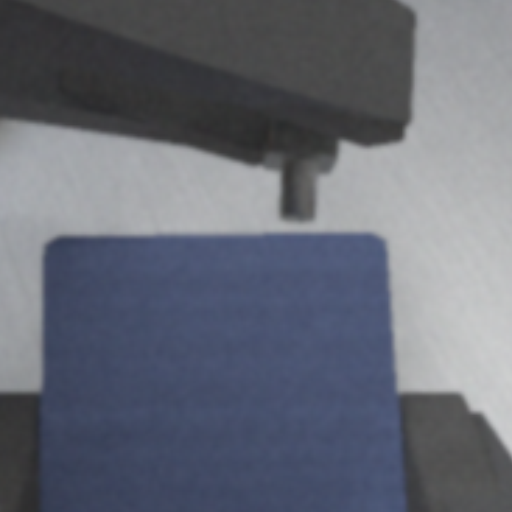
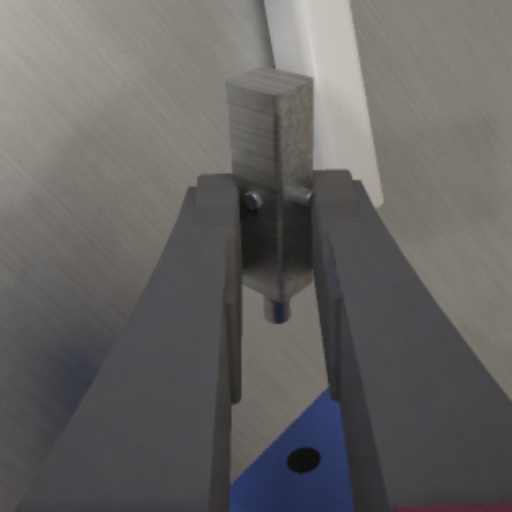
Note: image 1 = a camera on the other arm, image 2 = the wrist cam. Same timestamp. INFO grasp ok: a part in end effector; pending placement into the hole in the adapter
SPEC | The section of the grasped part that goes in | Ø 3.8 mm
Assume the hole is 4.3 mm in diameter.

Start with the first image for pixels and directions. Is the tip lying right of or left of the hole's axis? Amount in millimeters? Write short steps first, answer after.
Tip at (296, 219), hole at (177, 278)
Gap along the axis ≈ 9.6 mm
Pushed straight in, it lands at (301, 314)
Its miss has a component of 122.2 px right
Scale that way ≈ 10.94 px/mm
Offset = 122.2 / 10.94 = 11.2 mm
Final answer: right, 11.2 mm

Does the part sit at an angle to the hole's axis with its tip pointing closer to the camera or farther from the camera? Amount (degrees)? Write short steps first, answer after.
Tip at (296, 219)
10 mm back along its center line: (302, 120)
If it were straight, that would be at (292, 125)
The difference has a component of 5.6 px closer to the camera
At about 4.02 px/mm, that's 5.6 / 4.02 = 1.4 mm
Its back end leans asin(1.4 / 10) = 8° that way, so its tip points farther from the camera
Final answer: farther, 8°

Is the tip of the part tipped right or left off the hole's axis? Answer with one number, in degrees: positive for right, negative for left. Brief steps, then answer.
Tip at (296, 219)
10 mm back along its center line: (302, 120)
If it were straight, that would be at (292, 125)
The difference has a component of 9.8 px right
At about 10.05 px/mm, that's 9.8 / 10.05 = 1.0 mm
Its back end leans asin(1.0 / 10) = 6° that way, so its tip points left
Final answer: -6

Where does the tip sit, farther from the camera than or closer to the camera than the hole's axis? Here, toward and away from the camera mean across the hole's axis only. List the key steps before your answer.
The first image: tip at (296, 219), hole at (177, 278)
The second image: tip at (277, 316), hole at (303, 459)
Let g be the gap along the axis, d the offset away from the first image's camera, and s the offset to the right in the first image
s ≈ 11.2 mm
In the first image it looks 5.6 mm out along the axis: 0.96 g - 0.29 d + 0.01 s = 5.6
In the second image it looks 18.7 mm out along the axis: 0.74 g + 0.54 d + 0.41 s = 18.7
Solving: g = 9.6 mm, d = 12.9 mm
Final answer: farther
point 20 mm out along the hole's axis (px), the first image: (173, 69)
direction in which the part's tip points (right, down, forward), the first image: [-0.07, 0.98, -0.16]
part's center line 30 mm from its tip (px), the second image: (270, 116)
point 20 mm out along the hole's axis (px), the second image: (271, 323)
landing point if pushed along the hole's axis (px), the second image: (290, 372)
